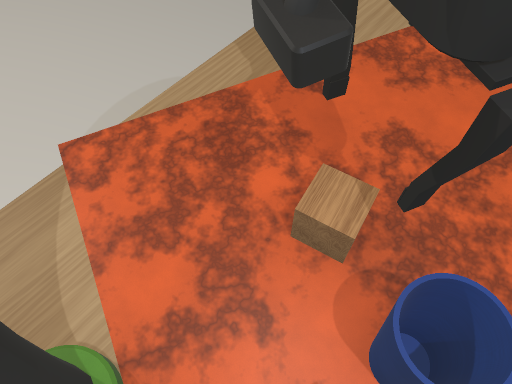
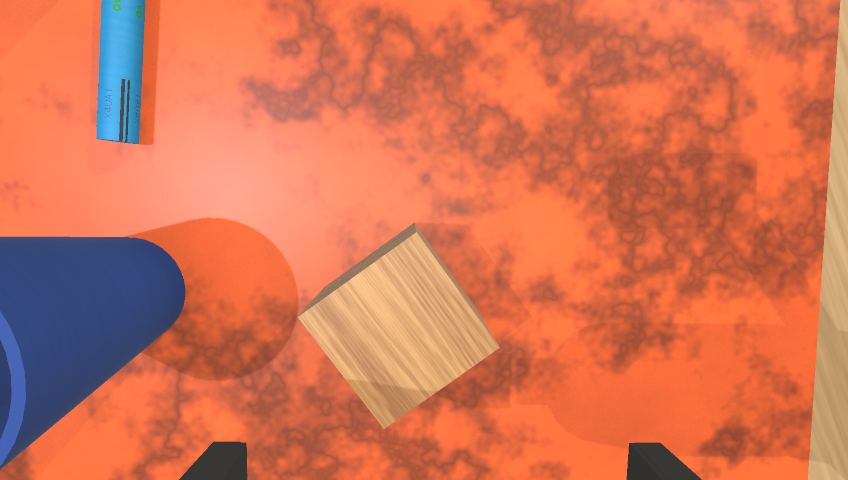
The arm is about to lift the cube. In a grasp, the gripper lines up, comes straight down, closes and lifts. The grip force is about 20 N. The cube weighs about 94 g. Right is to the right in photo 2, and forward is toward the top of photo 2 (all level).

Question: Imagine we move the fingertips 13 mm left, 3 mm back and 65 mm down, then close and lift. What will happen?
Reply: It slips out as the fingers close.
